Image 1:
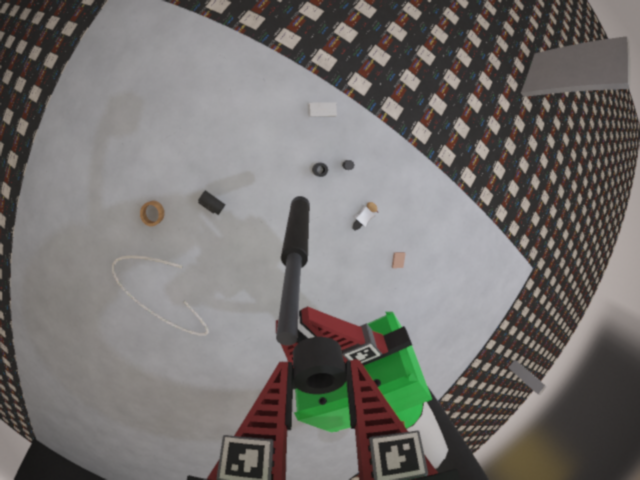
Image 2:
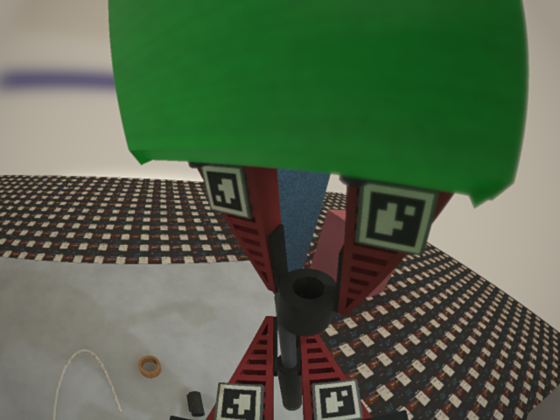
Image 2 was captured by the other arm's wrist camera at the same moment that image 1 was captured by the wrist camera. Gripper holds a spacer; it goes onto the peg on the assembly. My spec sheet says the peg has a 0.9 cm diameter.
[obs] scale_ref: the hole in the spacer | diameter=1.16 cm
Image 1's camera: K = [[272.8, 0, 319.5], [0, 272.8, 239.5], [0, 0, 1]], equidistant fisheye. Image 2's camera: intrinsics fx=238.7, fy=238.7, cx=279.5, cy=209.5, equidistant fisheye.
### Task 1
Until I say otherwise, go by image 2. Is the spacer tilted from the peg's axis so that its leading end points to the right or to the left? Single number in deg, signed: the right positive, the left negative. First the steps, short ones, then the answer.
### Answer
Leading end at [304, 315]
10 mm back along its center line: [307, 298]
If it were straight, that would be at [304, 298]
The difference has a component of 2.5 px to the right
At about 2.76 px/mm, that's 2.5 / 2.76 = 0.9 mm
Its back end leans asin(0.9 / 10) = 5° that way, so its leading end points to the left
Answer: -5
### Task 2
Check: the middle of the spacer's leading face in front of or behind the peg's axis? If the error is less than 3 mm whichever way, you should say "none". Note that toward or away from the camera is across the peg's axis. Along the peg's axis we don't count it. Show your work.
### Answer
Image 2: leading end at [304, 315], peg at [284, 297]
Image 1: leading end at [317, 352], peg at [286, 338]
Let g be the gap along the axis, d the offset away from image 2's camera, and s the offset to the right in image 2
s ≈ 7.9 mm
In image 2 it looks -7.9 mm out along the axis: 0.69 g + 0.73 d - 0.04 s = -7.9
In image 1 it looks 4.8 mm out along the axis: 0.77 g - 0.51 d - 0.38 s = 4.8
Solving: g = 2.0 mm, d = -12.3 mm
Answer: In front
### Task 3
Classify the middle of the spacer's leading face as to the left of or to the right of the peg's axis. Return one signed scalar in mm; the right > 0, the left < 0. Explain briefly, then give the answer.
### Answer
Leading end at [304, 315], peg at [284, 297]
Gap along the axis ≈ 2.0 mm
Pushed straight on, it lands at [304, 318]
Its miss has a component of 19.1 px to the right
Scale that way ≈ 2.42 px/mm
Offset = 19.1 / 2.42 = 7.9 mm
Answer: 7.9
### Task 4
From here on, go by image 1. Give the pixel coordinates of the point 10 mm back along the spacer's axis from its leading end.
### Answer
[319, 370]
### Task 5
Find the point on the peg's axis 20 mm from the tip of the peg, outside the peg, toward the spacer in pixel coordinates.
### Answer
[283, 378]
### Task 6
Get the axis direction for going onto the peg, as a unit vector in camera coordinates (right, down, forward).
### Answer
[-0.02, -0.49, 0.87]
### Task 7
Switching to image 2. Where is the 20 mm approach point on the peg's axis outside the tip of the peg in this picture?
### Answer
[282, 261]
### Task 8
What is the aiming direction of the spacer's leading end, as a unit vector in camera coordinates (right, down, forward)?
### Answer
[-0.03, 0.90, 0.43]
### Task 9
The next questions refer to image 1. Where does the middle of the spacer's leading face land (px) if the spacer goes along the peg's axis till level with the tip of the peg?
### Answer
[317, 348]
